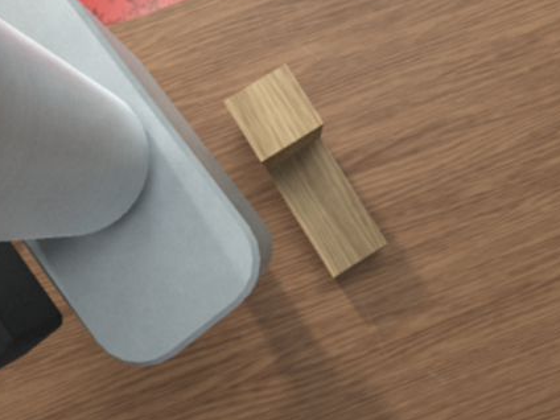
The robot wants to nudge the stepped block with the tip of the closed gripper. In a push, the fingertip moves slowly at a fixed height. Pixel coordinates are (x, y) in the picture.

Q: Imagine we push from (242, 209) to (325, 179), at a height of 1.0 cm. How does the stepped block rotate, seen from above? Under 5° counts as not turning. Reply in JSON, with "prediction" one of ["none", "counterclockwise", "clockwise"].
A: {"prediction": "counterclockwise"}
